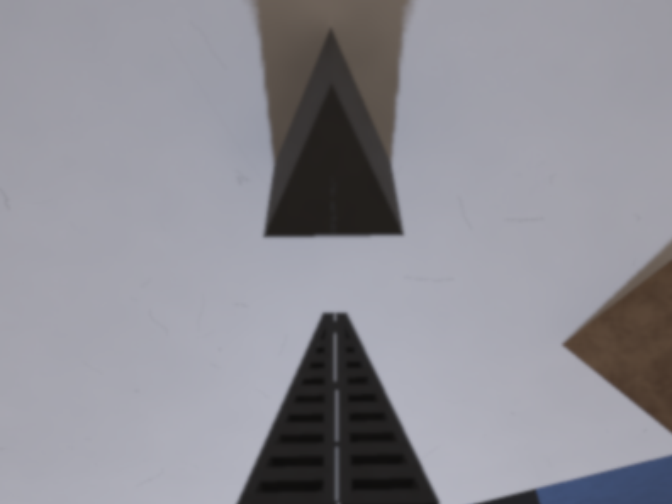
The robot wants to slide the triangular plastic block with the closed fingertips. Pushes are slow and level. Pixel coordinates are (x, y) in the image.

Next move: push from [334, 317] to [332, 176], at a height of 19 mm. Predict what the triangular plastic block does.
It slides along with almost no turn.
